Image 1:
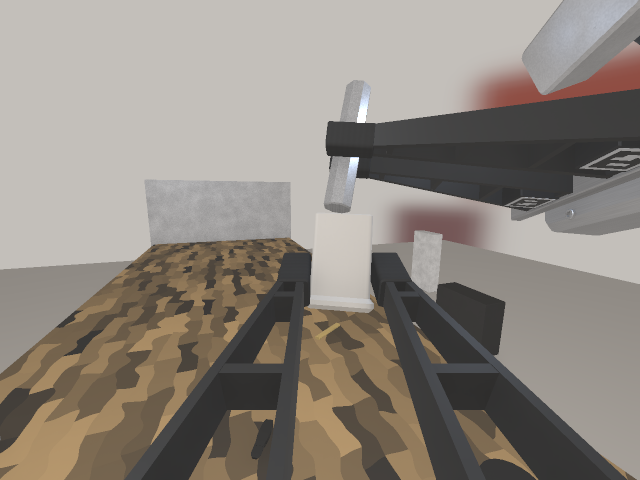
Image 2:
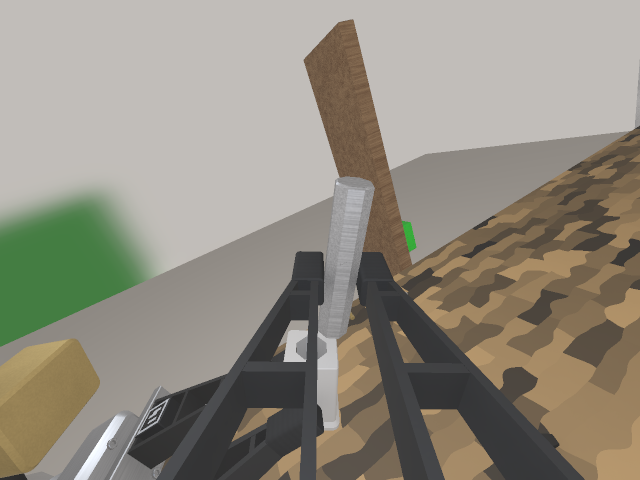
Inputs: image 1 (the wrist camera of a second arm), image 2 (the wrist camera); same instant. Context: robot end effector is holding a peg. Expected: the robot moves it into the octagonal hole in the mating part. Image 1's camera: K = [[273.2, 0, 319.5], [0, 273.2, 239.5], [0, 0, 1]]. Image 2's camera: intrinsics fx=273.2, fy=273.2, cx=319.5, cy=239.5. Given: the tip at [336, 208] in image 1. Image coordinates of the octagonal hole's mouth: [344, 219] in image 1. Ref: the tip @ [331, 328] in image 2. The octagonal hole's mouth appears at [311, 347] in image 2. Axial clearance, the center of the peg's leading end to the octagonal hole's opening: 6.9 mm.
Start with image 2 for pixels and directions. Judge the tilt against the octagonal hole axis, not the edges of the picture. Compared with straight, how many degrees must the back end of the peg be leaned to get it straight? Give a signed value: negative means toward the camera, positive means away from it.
+6°
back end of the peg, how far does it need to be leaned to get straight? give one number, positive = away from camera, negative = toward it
+6°
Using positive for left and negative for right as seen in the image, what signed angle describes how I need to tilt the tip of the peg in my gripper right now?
-5°
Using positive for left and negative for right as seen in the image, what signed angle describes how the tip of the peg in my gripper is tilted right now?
5°
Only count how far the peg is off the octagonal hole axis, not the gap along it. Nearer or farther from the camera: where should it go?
nearer
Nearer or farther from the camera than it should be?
farther
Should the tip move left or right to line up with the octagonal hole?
left
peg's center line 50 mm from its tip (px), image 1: [354, 111]
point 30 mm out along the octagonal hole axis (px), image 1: [348, 150]
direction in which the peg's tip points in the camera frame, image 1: [-0.18, 0.96, -0.22]
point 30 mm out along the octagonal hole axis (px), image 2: [311, 285]
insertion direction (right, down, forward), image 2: [-0.01, 0.92, 0.38]
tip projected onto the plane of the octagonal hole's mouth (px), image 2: [331, 341]
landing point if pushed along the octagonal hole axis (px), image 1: [335, 224]
